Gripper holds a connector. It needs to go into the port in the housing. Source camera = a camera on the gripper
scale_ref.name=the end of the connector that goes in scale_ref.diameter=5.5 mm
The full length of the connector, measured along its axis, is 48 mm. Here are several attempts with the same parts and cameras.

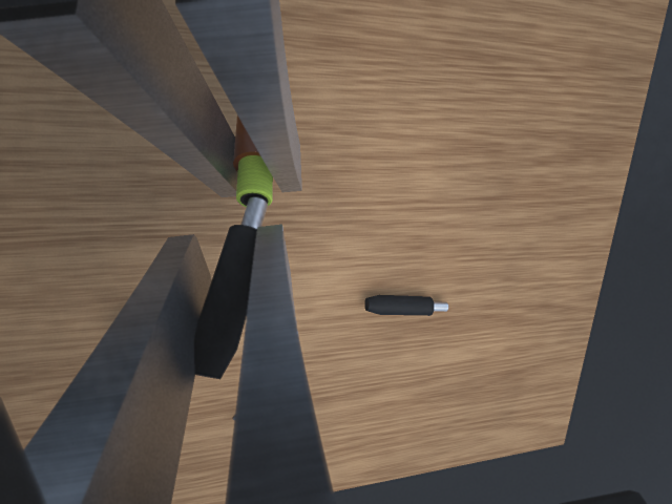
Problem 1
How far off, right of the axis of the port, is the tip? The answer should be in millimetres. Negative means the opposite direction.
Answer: 1

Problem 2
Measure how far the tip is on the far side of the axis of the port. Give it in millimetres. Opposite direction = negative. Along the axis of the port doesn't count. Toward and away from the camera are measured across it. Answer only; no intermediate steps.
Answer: -1
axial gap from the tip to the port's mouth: 1 mm

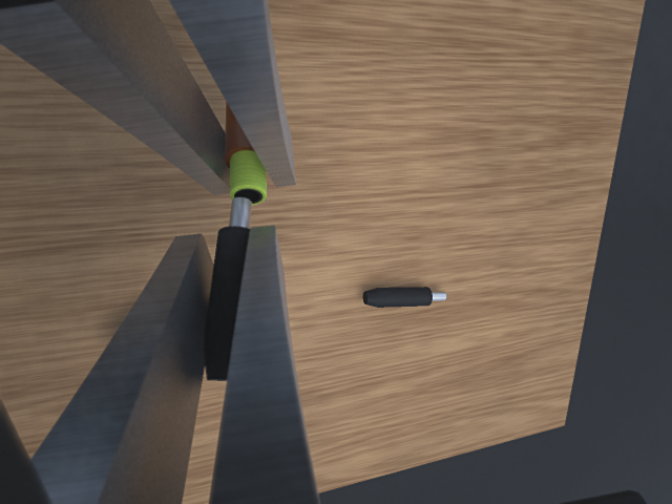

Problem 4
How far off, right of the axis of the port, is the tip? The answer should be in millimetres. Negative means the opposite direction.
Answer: -2

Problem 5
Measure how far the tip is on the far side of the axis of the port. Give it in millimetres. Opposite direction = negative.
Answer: 1
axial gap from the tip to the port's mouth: 0 mm

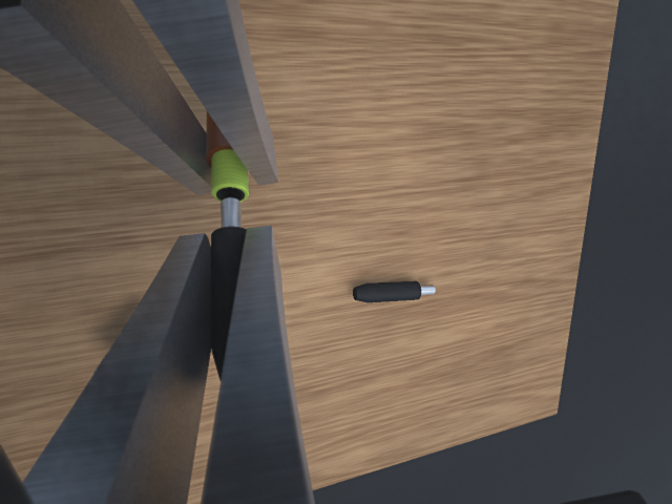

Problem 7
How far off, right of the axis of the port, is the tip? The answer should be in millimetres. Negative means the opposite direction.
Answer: 0

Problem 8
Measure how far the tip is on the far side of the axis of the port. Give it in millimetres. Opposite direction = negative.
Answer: 0

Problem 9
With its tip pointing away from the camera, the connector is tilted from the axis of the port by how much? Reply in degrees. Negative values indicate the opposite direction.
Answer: 0
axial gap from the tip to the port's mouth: 2 mm

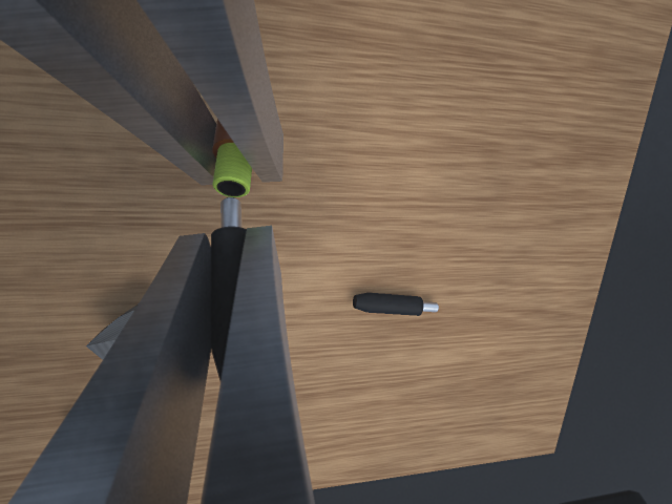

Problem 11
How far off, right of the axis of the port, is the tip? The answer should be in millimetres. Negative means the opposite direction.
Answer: 0

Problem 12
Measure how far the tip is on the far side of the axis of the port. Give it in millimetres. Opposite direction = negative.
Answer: 1
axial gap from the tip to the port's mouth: 3 mm

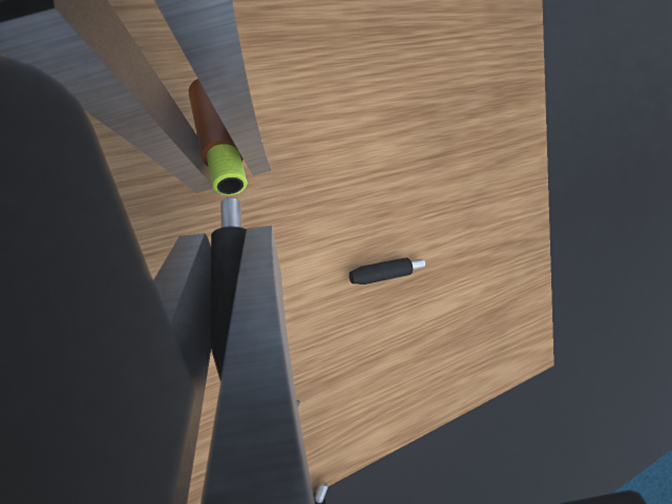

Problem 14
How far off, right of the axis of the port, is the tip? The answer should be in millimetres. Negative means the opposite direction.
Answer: -1

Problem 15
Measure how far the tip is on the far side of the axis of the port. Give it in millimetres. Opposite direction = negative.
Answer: -4

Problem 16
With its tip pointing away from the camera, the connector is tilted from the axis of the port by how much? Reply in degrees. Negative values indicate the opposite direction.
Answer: -3
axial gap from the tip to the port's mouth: 8 mm

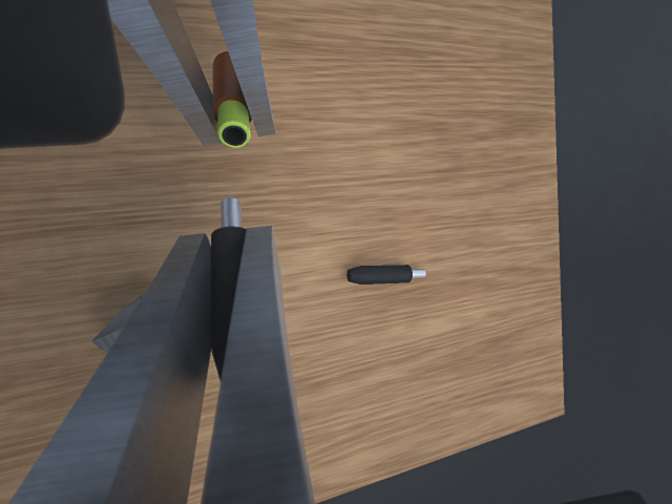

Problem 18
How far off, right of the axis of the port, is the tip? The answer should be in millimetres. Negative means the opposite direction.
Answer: -2

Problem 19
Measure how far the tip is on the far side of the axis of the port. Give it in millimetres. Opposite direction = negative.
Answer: 1

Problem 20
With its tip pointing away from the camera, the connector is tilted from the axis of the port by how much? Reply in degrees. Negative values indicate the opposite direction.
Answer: -11
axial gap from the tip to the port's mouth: 28 mm

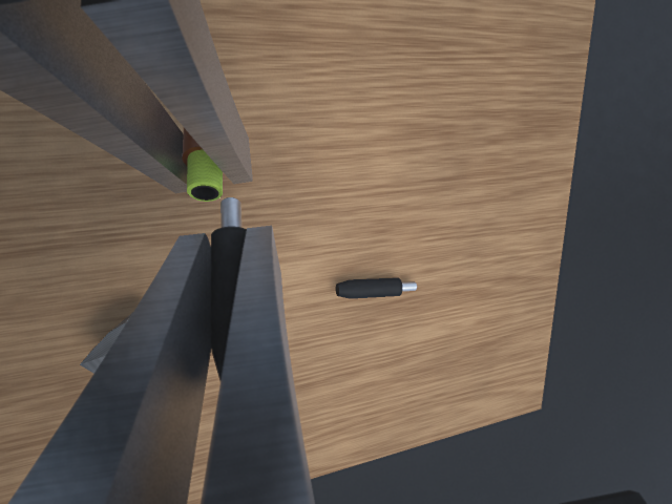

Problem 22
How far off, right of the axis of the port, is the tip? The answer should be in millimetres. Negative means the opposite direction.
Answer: 7

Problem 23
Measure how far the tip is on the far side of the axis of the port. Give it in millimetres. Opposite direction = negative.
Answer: -7

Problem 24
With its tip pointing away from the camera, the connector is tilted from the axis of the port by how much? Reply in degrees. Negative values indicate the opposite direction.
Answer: 0
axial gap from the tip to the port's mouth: 7 mm

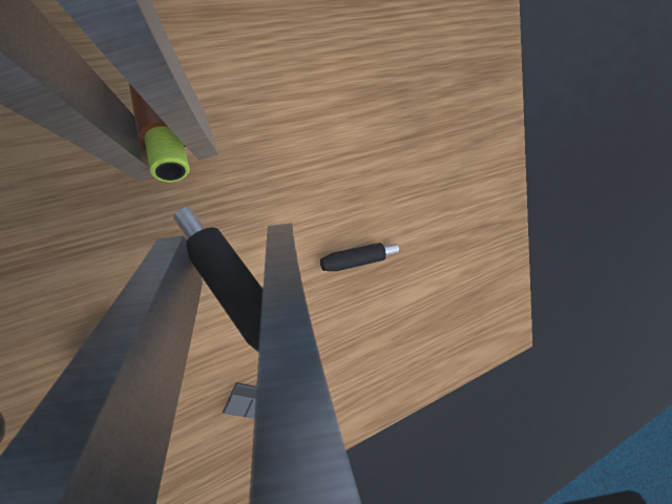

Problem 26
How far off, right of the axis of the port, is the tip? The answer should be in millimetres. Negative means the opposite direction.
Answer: 1

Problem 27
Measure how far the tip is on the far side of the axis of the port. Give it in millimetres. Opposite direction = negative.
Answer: 2
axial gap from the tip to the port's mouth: 13 mm
